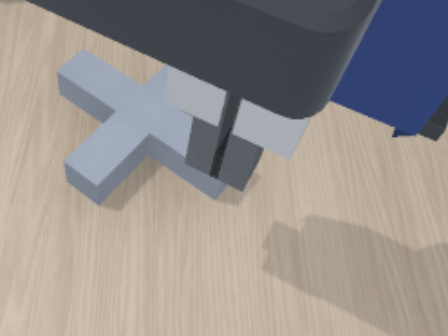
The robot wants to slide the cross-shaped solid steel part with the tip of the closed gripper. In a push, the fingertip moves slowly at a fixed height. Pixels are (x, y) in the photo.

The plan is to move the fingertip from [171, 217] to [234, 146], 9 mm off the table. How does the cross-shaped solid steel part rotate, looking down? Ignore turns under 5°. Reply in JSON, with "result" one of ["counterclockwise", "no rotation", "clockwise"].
{"result": "counterclockwise"}
